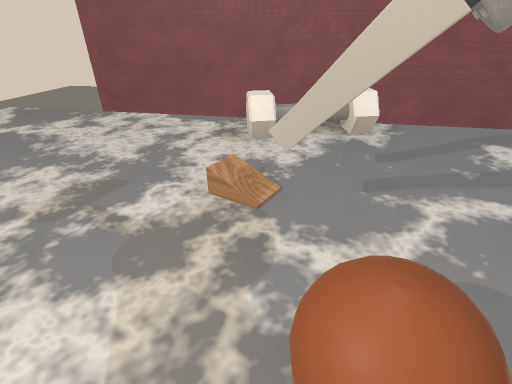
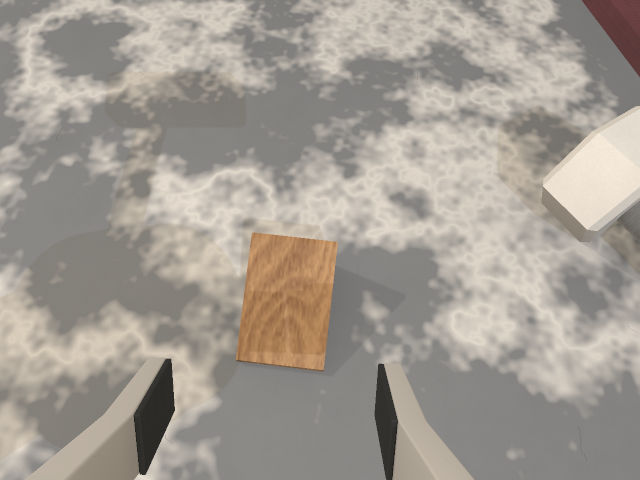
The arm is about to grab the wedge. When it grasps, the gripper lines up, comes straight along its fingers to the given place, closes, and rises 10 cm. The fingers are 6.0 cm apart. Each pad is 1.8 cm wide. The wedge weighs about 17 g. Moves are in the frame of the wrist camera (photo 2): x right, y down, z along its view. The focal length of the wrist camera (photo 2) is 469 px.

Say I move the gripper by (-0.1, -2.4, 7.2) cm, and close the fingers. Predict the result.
It's held firmly, and lifts cleanly.

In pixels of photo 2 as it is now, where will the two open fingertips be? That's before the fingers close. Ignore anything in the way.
(221, 281) and (355, 285)

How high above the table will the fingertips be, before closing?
1.3 cm

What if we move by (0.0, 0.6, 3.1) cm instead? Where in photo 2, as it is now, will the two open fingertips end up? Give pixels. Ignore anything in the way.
(200, 373) and (365, 377)

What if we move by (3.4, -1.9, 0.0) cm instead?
(287, 320) and (489, 325)

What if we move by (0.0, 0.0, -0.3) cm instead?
(170, 387) and (377, 392)

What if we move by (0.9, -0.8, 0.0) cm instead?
(205, 359) and (407, 364)

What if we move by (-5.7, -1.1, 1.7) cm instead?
(17, 336) and (198, 340)

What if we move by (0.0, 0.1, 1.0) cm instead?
(183, 376) and (372, 380)
